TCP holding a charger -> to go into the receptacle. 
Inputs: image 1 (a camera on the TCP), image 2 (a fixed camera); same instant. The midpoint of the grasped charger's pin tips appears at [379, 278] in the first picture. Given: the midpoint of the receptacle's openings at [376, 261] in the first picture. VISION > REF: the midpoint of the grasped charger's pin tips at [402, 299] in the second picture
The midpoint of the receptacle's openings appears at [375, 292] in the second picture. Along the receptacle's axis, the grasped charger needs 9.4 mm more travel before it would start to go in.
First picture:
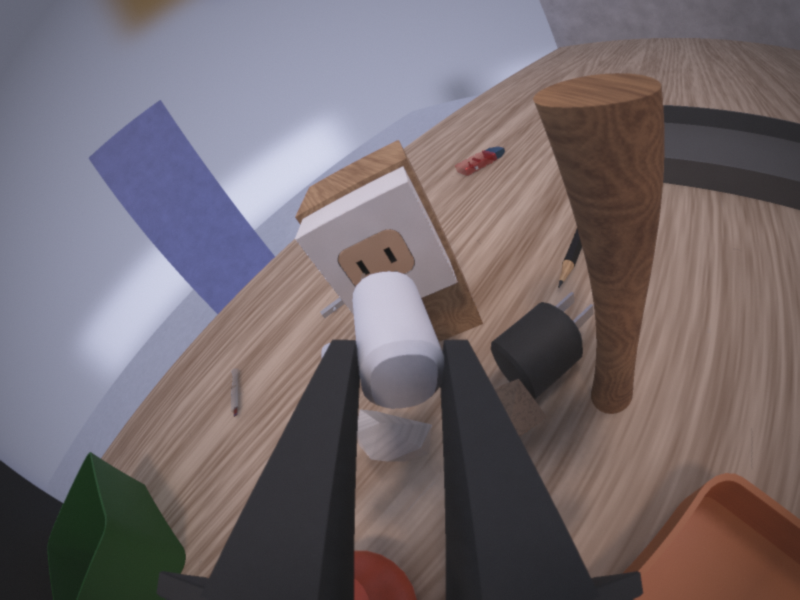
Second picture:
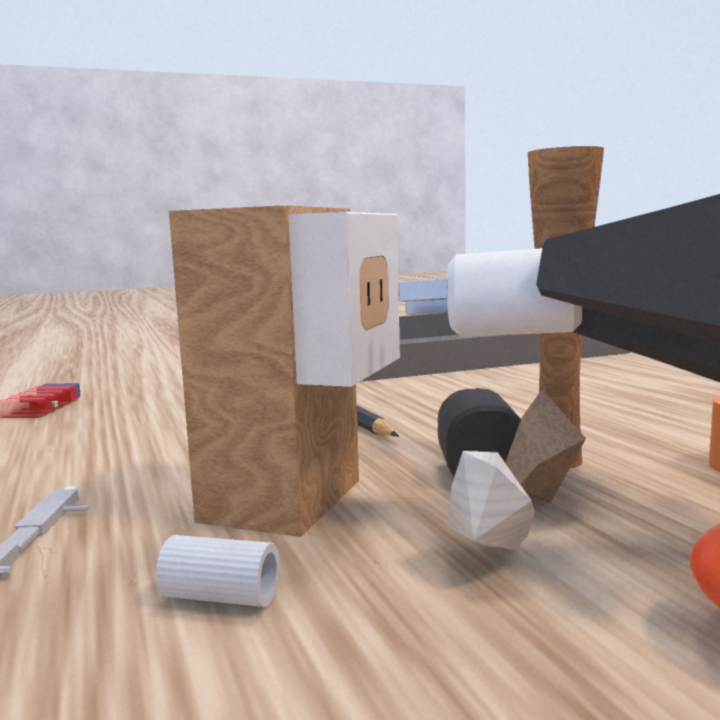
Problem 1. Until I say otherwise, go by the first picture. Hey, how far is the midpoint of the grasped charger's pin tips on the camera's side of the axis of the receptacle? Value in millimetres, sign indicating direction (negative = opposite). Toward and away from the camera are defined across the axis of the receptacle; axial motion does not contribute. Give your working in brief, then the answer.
The first picture: tip at [379, 278], receptacle at [376, 261]
The second picture: tip at [402, 299], receptacle at [375, 292]
Let g be the gap along the axis, d the offset away from the first picture's camera, and s the offset to the right in the first picture
s ≈ 1.0 mm
In the first picture it looks 6.7 mm out along the axis: 0.53 g + 0.85 d - 0.01 s = 6.7
In the second picture it looks 8.9 mm out along the axis: 0.94 g - 0.12 d + 0.31 s = 8.9
Solving: g = 9.4 mm, d = 2.0 mm
Final answer: -2.0
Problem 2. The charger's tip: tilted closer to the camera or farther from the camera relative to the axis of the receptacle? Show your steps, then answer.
If it were straight, the charger would be seen about 35° from end-on
It's seen about 30° from end-on
Its rear end leans 35 - 30 = 5° closer to the camera, so its tip points farther from the camera
Final answer: Farther
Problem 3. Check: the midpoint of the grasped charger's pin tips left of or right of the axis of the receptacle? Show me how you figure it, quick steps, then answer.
Tip at [379, 278], receptacle at [376, 261]
Gap along the axis ≈ 9.4 mm
Pushed straight in, it lands at [379, 265]
Its miss has a component of 2.3 px right
Scale that way ≈ 2.42 px/mm
Offset = 2.3 / 2.42 = 1.0 mm
Final answer: Right
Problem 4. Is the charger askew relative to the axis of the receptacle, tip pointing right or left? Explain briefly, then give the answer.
Tip at [379, 278]
50 mm back along its center line: [400, 369]
If it were straight, that would be at [385, 381]
The difference has a component of 15.5 px right
At about 3.62 px/mm, that's 15.5 / 3.62 = 4.3 mm
Its rear end leans asin(4.3 / 50) = 5° that way, so its tip points left
Final answer: Left
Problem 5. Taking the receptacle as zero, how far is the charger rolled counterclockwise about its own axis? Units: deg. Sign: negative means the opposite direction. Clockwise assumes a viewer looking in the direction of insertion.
-26
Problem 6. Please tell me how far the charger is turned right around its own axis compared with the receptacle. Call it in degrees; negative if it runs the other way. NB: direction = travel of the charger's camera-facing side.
26
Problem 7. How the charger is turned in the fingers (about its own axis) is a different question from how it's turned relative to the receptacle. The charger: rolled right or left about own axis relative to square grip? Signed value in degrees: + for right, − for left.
-1
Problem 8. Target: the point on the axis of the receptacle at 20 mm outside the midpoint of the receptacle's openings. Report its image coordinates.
[377, 290]
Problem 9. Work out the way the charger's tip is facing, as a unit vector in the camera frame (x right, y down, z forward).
[-0.16, -0.54, 0.82]
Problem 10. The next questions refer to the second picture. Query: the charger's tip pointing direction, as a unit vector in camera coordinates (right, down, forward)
[-0.97, 0.03, 0.25]
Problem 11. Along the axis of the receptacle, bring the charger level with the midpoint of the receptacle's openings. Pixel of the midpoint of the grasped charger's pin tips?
[375, 298]
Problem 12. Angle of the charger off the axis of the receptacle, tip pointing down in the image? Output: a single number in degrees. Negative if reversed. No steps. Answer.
3
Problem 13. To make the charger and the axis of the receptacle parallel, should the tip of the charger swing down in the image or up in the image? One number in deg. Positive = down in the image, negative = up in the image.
-3
